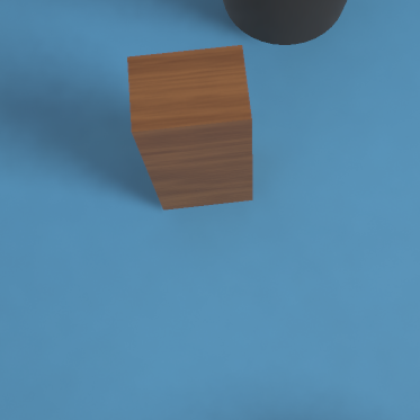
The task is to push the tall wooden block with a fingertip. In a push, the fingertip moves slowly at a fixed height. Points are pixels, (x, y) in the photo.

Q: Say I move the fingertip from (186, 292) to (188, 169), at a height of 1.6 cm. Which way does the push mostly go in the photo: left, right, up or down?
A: up

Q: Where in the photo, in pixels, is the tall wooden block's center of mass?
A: (198, 137)

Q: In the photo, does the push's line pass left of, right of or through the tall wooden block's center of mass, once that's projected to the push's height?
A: Left of it

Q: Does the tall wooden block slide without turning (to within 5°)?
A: No.
